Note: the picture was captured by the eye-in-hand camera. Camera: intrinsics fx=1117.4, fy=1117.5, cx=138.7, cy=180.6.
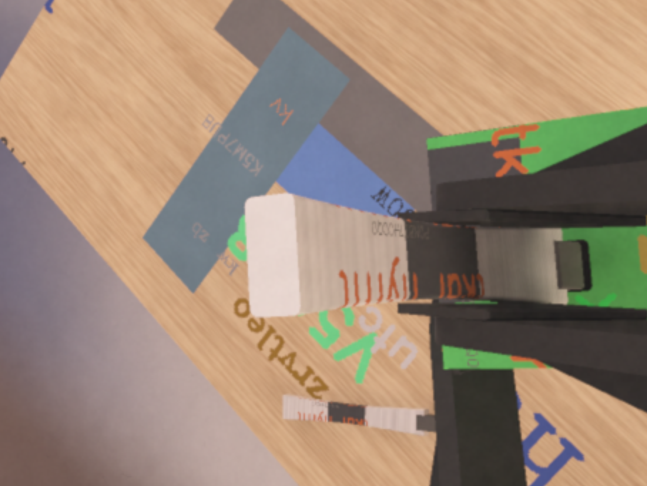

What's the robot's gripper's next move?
It's lined up and straight, so guide it straight in.

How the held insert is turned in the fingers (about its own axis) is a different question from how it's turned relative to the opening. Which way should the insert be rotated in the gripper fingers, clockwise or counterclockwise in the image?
Clockwise

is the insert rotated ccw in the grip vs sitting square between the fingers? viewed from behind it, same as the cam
yes

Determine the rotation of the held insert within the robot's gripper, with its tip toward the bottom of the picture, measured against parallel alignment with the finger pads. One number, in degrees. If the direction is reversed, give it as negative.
0.5

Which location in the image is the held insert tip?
(559, 266)

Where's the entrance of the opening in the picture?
(564, 266)

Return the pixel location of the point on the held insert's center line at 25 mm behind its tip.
(483, 263)

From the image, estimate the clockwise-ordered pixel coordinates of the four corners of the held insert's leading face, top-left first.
(534, 245), (581, 242), (585, 288), (538, 291)

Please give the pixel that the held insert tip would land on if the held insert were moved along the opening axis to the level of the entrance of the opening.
(564, 267)

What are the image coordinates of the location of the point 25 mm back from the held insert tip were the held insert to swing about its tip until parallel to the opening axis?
(484, 265)

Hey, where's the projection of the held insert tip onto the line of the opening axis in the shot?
(559, 266)
